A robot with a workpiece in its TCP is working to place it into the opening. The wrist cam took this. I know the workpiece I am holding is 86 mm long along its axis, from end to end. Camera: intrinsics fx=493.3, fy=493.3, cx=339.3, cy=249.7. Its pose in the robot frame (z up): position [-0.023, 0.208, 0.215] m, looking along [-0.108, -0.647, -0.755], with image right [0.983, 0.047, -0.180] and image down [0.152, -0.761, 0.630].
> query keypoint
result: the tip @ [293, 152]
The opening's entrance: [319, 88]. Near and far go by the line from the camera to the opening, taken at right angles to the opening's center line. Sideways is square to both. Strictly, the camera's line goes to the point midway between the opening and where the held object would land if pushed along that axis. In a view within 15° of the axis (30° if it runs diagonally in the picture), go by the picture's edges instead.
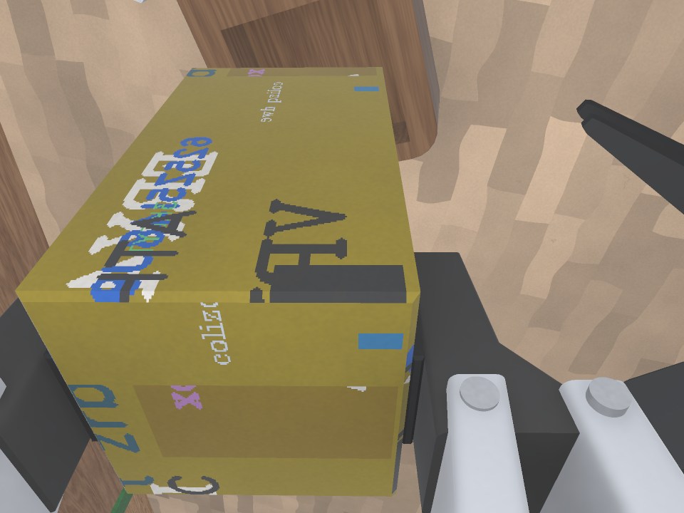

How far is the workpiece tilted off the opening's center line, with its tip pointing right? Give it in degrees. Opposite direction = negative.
-7

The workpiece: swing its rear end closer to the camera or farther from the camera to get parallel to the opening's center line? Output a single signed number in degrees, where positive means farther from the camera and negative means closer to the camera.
7

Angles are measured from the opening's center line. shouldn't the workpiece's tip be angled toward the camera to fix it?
yes

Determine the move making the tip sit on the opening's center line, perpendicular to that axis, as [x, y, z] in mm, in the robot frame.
[-0.3, 5.1, 0.0]

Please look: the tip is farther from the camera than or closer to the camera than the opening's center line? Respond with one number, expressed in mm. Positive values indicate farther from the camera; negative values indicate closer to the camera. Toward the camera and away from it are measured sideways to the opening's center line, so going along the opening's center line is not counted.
4.4

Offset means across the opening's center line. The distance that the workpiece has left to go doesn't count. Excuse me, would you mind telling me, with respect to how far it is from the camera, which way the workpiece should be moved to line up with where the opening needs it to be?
Nearer the camera

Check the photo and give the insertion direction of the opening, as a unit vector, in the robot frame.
[0.00, 0.00, -1.00]

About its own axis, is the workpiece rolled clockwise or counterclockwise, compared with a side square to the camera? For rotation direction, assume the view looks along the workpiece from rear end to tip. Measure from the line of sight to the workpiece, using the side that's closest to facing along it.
Counterclockwise

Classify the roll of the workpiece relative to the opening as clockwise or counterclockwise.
Clockwise

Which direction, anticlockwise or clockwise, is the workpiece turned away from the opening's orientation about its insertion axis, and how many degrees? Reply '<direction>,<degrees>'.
clockwise,17

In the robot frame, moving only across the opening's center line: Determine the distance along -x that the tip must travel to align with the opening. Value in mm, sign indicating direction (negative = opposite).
0.3

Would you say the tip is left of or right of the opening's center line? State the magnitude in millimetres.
2.5 mm right
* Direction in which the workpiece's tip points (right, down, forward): [0.01, -0.61, 0.79]

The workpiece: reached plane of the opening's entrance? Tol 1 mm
No
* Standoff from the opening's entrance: 35.2 mm
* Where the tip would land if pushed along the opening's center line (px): [319, 102]
